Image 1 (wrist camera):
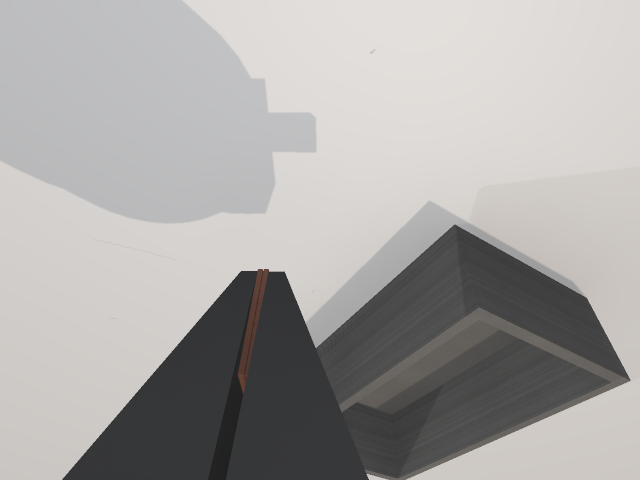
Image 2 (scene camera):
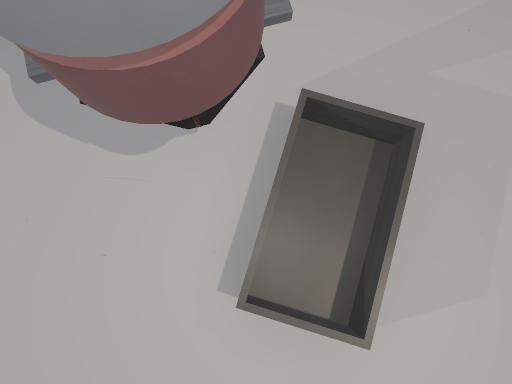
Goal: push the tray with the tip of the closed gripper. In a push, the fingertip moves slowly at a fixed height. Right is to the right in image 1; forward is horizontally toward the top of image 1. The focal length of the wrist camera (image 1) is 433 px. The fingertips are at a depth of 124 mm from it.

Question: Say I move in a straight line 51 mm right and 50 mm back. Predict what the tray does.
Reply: It slides, and turns clockwise by about 10° (seen from above).

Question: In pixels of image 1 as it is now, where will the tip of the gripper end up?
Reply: (419, 380)

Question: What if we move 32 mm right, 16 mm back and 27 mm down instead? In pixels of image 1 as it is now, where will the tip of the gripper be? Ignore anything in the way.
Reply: (369, 259)

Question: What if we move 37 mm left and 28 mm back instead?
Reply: (163, 339)
